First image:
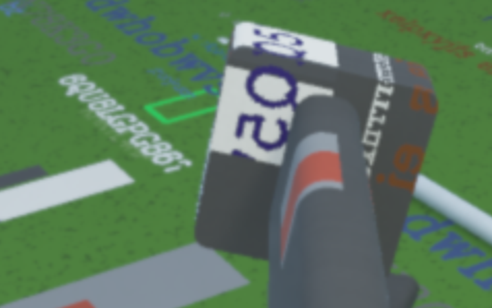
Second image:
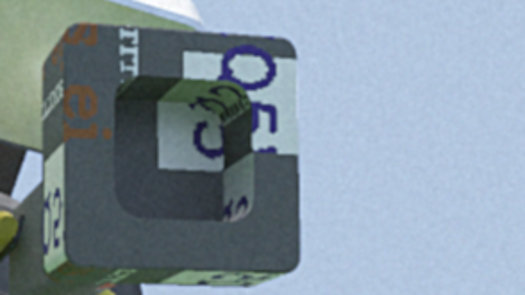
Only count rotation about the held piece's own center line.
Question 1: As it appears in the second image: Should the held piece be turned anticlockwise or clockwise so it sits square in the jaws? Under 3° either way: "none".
Clockwise
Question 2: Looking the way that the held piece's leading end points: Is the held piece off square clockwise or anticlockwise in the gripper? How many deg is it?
Clockwise, 15.5°
